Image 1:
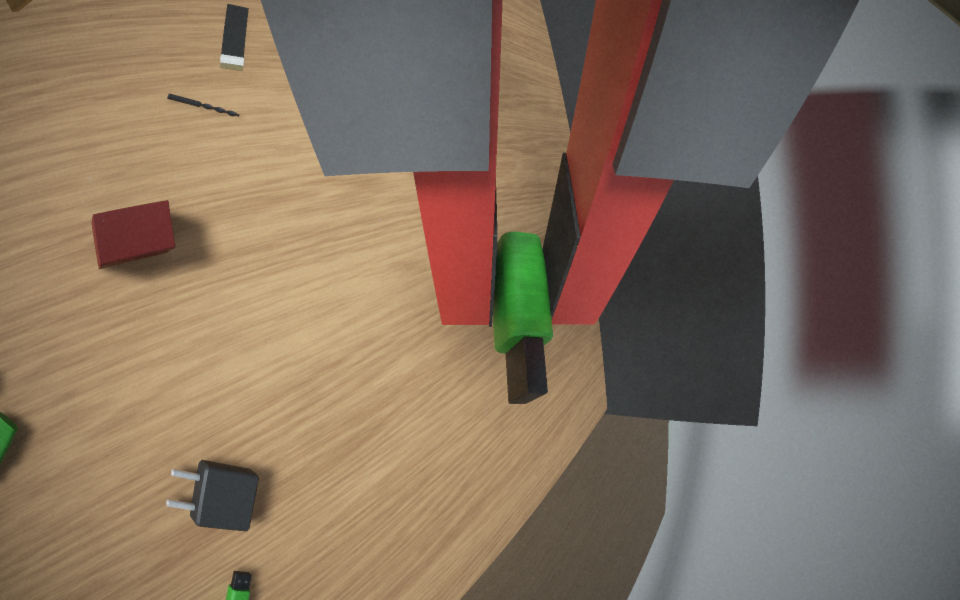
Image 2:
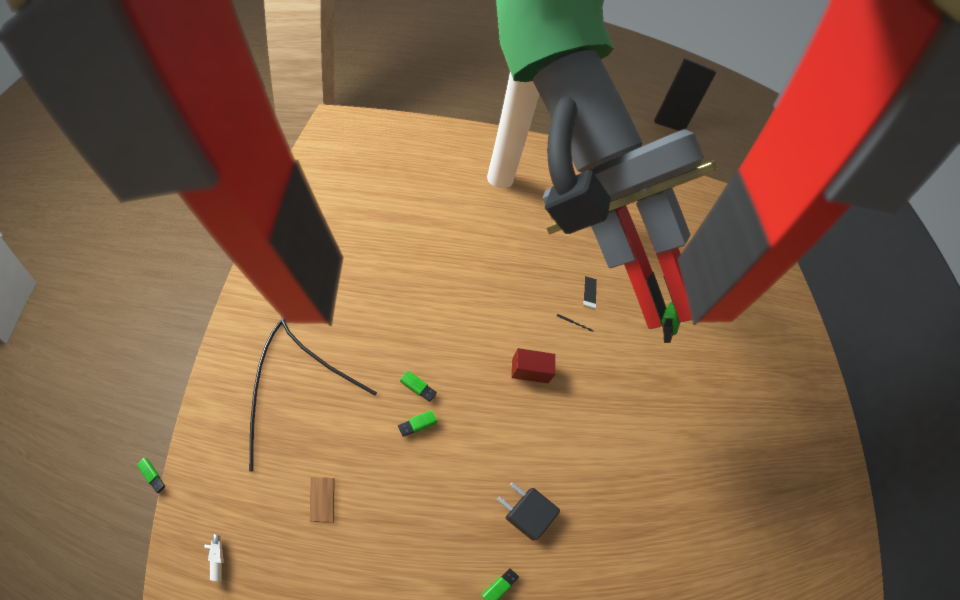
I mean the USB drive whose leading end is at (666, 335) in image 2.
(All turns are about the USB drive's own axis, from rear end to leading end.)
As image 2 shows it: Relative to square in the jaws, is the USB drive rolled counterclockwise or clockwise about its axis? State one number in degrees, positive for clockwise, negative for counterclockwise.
16
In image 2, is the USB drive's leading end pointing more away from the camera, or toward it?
Toward
